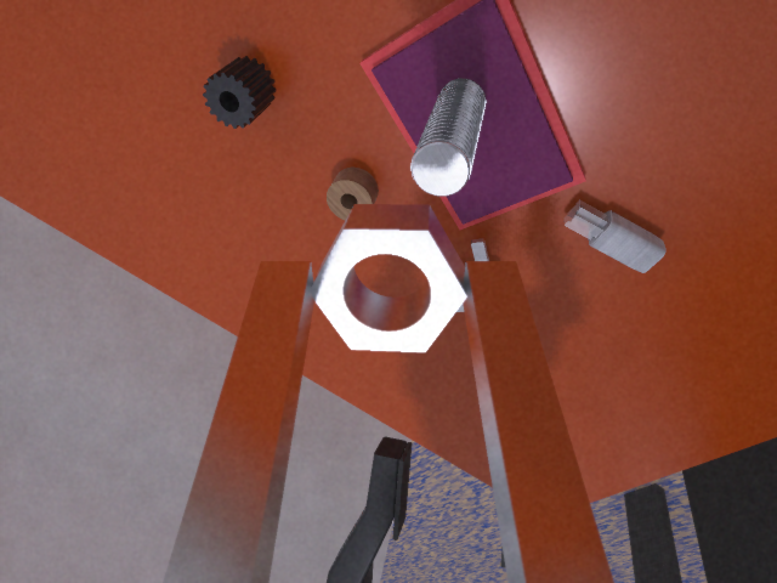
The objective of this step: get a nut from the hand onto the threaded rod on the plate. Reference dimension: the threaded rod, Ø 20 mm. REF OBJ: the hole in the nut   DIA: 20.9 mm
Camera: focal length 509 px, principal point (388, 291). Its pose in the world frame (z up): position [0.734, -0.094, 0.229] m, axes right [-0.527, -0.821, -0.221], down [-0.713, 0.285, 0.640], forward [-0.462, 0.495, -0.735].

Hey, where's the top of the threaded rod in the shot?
(440, 170)
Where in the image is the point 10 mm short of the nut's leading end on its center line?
(389, 280)
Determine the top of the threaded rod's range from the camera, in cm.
17.1 cm
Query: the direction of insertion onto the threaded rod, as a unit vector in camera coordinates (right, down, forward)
[0.22, -0.64, 0.74]
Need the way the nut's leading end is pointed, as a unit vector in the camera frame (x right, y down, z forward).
[0.09, -0.48, 0.87]
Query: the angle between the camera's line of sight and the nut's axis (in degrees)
26 degrees
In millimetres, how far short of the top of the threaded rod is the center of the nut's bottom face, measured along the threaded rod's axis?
47 mm
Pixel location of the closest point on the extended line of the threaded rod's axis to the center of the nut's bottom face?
(412, 256)
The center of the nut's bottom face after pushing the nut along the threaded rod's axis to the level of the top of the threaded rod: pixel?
(423, 176)
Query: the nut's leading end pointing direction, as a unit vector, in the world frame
[-0.10, 0.22, -0.97]
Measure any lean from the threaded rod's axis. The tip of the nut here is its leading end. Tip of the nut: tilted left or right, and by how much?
Left by 4°
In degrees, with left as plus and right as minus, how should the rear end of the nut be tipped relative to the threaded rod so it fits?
+4°
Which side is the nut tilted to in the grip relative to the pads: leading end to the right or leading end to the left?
right
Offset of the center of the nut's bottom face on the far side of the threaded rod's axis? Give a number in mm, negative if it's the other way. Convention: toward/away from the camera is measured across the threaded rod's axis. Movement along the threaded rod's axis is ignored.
+4
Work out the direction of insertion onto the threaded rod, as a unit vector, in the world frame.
[0.00, 0.00, -1.00]
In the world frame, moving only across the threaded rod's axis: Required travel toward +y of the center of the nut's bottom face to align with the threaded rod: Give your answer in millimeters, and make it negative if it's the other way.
-6
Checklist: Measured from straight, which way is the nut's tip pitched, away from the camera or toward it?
The tip is pitched 13° away from the camera.
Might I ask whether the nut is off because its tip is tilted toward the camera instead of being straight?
No
